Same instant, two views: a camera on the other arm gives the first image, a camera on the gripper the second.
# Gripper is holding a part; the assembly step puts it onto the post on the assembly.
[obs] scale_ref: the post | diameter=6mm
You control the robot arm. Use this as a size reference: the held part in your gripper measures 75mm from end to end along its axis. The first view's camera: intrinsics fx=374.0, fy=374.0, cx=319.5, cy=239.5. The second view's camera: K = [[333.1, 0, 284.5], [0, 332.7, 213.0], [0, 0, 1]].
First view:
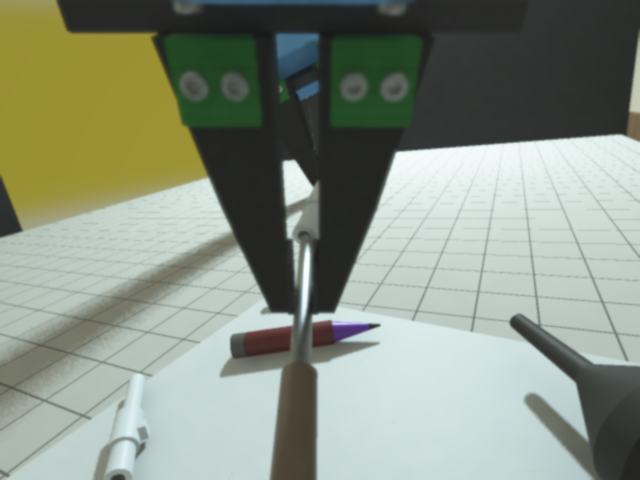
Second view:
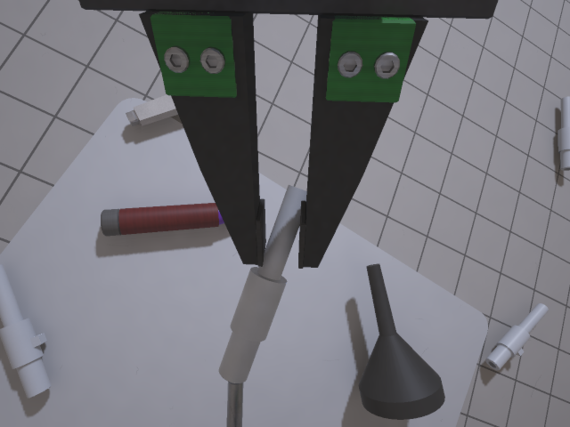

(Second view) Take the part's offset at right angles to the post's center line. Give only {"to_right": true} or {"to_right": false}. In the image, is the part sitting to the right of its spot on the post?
{"to_right": false}
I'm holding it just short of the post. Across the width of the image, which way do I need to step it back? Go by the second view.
To the right.
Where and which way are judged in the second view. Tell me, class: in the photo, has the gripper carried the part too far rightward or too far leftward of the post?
It has carried it too far leftward.
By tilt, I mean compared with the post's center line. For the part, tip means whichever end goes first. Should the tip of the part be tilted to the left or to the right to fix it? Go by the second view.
The tip should be tilted to the right.
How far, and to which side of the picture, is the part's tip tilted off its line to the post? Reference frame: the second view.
17° to the left
